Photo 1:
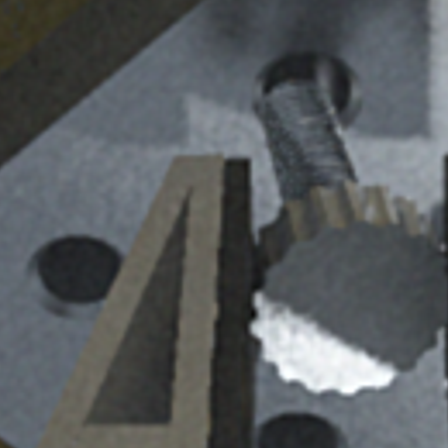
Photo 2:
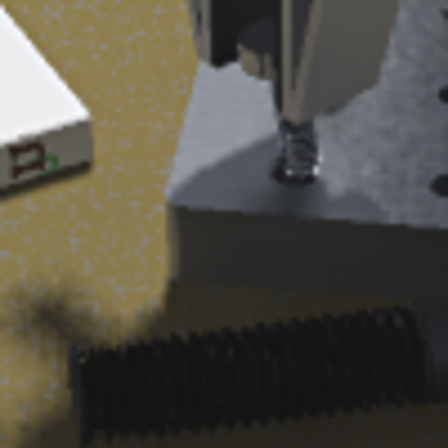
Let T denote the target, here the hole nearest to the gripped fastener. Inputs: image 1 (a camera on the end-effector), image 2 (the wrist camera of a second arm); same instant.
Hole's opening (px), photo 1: [307, 96]
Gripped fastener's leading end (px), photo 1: [295, 110]
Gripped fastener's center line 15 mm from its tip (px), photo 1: [329, 222]
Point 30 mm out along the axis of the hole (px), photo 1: [305, 362]
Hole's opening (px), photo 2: [294, 169]
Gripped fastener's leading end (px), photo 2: [302, 167]
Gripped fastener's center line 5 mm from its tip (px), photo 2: [298, 141]
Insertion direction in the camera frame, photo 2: [-0.03, 0.83, 0.56]
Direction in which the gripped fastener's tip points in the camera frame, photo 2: [0.12, 0.87, 0.48]
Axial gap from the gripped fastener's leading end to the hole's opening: 0.6 mm
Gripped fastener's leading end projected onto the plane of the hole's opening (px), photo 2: [302, 170]
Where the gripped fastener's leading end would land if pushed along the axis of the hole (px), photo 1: [295, 105]
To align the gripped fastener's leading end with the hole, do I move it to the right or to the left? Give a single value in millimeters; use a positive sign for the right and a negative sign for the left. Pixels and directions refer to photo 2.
-1.2
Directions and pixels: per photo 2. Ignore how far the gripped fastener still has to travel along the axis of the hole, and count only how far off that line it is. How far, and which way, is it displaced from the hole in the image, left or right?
1.2 mm right
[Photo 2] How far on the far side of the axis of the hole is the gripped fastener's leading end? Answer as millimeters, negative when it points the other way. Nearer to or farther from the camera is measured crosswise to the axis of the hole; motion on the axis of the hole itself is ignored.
-0.1
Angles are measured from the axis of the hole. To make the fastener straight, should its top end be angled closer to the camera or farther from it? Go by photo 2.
It should be angled closer to the camera.
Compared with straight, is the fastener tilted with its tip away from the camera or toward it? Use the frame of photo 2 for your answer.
It's tilted with its tip toward the camera.
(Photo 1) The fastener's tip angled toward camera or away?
away
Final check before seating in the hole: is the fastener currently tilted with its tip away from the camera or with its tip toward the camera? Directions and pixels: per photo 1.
It is tilted with its tip 3° away from the camera.
